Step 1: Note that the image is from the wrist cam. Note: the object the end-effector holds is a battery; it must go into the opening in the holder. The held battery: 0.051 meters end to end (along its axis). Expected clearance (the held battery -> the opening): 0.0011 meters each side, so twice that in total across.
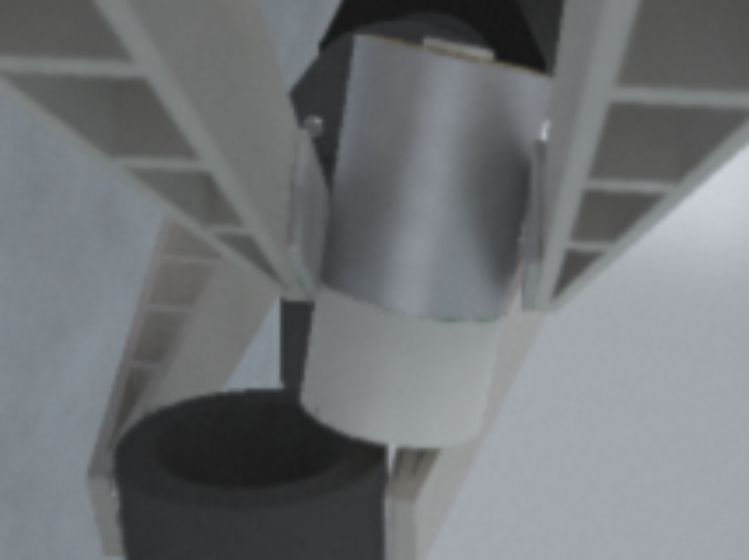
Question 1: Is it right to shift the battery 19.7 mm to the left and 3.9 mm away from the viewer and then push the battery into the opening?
No. Tilt the battery's rear end 10° to the left and 4° toward the viewer, pivoting on its tip. Then make that move, and guide it straight in.
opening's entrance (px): [254, 441]
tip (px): [391, 412]
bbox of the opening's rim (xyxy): [154, 401, 350, 488]
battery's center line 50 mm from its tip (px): [457, 54]
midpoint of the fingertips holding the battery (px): [424, 253]
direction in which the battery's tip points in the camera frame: [-0.20, 0.92, 0.32]
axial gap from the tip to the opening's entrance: 6.1 mm
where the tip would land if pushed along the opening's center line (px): [390, 450]
